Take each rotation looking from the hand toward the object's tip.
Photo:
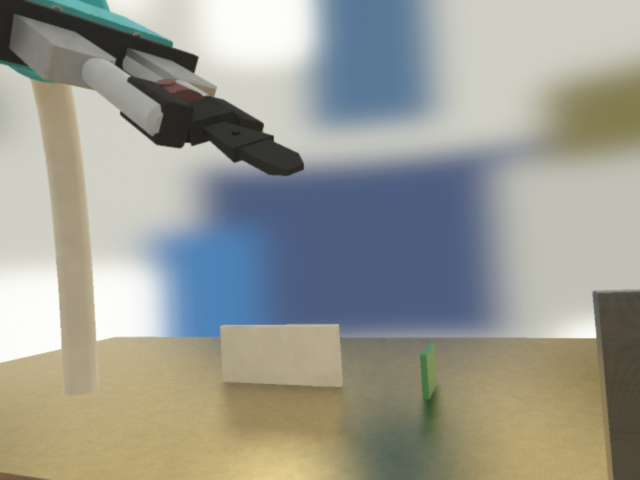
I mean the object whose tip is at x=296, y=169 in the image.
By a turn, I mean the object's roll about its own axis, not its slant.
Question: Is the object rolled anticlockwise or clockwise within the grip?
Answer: Clockwise
